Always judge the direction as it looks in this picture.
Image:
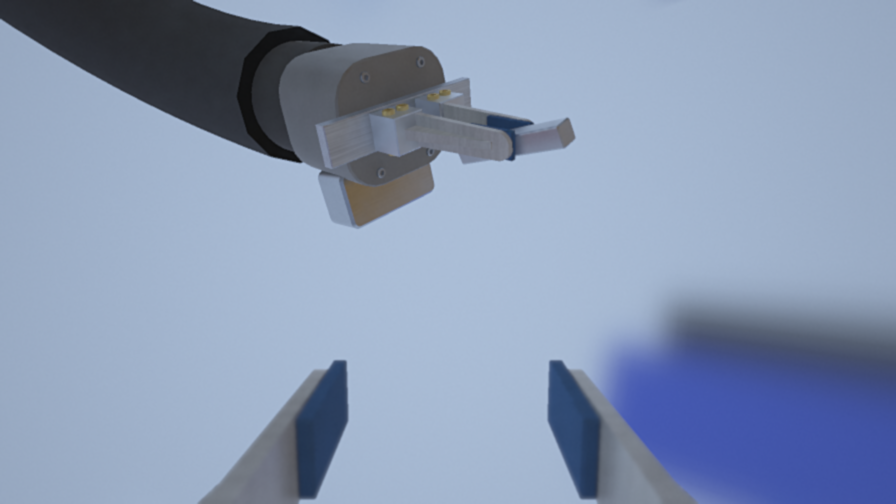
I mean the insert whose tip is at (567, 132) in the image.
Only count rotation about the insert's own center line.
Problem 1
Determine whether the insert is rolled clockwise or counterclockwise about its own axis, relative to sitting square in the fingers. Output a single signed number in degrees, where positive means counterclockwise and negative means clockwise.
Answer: 8
